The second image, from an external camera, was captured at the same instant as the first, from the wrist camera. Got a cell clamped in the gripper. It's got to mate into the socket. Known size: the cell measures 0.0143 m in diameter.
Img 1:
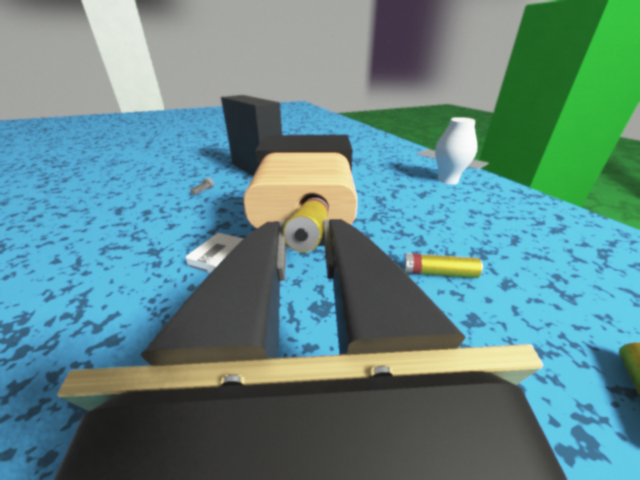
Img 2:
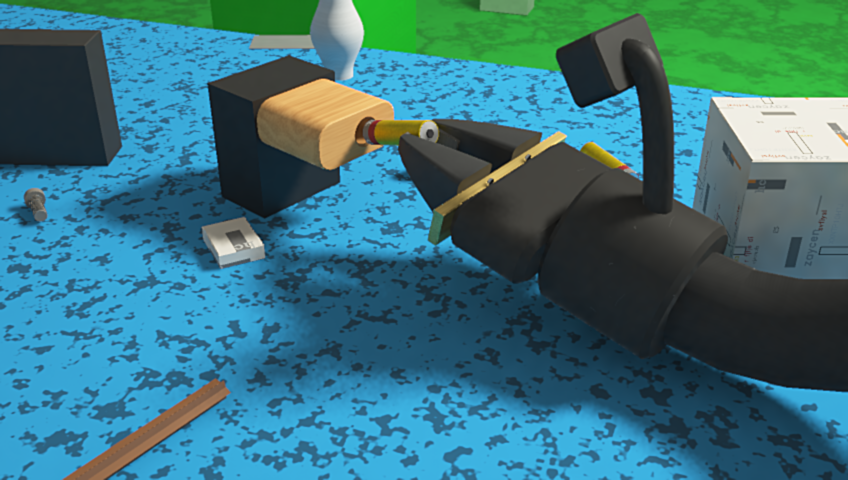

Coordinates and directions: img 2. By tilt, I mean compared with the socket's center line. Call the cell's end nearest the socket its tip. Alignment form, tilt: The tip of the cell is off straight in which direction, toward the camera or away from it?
The tip is off straight by 14° away from the camera.

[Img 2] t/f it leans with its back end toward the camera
true

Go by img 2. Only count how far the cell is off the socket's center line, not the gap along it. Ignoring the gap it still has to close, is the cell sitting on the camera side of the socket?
No

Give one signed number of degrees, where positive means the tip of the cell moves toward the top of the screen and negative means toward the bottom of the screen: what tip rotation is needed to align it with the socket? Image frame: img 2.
12

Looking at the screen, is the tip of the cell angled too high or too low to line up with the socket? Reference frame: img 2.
Too low
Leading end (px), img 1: [315, 211]
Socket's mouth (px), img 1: [312, 208]
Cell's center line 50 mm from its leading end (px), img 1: [301, 234]
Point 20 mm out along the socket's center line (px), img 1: [311, 227]
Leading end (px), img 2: [372, 132]
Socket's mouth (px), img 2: [366, 131]
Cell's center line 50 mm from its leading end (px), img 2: [429, 133]
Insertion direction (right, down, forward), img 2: [-0.74, -0.34, 0.57]
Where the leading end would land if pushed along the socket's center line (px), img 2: [368, 130]
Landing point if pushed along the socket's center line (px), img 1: [315, 208]
